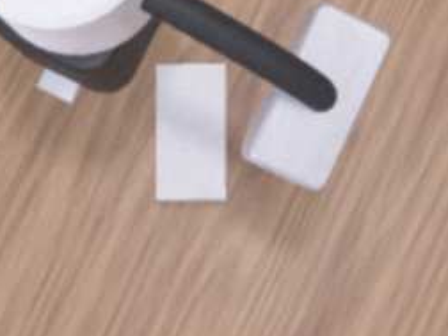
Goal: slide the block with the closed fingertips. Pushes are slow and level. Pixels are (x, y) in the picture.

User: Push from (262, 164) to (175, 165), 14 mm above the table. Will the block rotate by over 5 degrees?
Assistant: Yes
